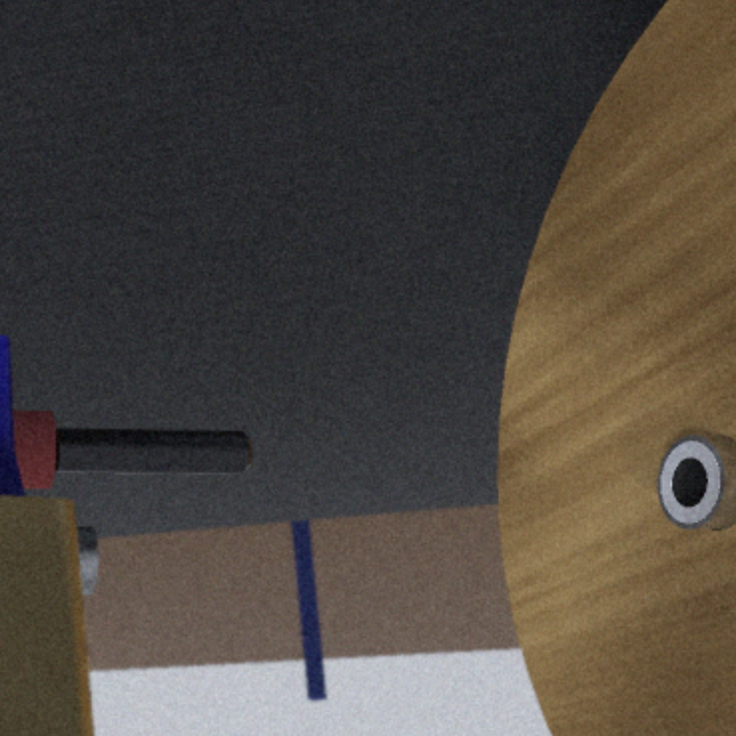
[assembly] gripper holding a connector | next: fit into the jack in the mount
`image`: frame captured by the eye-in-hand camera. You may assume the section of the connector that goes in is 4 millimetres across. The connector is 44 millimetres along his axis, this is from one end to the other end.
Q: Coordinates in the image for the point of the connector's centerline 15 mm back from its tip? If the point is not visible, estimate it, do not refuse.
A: (83, 450)

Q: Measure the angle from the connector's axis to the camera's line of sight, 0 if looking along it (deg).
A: 72°

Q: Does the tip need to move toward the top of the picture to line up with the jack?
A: No

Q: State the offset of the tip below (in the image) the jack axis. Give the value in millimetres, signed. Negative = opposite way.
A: -1.6

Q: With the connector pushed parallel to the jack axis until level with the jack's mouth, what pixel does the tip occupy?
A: (688, 464)

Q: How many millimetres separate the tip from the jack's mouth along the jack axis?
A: 42.0 mm

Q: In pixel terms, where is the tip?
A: (247, 452)

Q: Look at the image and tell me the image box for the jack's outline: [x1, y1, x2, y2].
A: [672, 457, 707, 507]

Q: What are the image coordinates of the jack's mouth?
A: (689, 482)

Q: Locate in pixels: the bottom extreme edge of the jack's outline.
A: (688, 507)

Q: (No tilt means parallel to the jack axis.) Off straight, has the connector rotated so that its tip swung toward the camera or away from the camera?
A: Toward the camera
